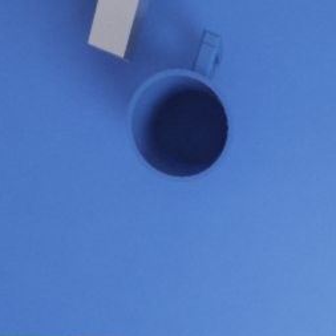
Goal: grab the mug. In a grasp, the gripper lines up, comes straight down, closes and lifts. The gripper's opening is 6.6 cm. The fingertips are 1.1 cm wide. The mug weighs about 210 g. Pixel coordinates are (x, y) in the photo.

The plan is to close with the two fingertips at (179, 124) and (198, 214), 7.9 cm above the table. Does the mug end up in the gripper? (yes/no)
yes
